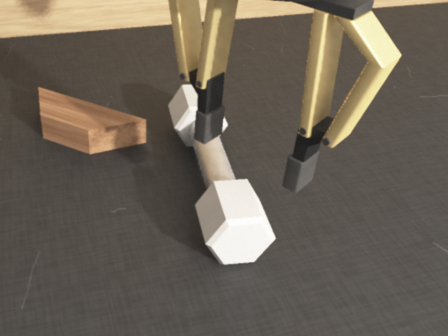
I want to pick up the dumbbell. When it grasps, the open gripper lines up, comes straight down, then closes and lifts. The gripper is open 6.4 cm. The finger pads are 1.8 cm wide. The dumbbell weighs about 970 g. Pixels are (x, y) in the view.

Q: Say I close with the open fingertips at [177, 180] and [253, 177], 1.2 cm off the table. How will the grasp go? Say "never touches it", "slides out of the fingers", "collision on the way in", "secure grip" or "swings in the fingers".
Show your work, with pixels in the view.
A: Way in: clear.
The fingers overlap it by 2.1 cm from their tips.
Width at the pads: 2.4 cm
Once gripped, the pads press on it head-on.
Weight: about 970 g
Center of mass: [213, 160], 1.3 cm horizontally from the middle of where it's gripped
The pads can hold that.
Answer: secure grip
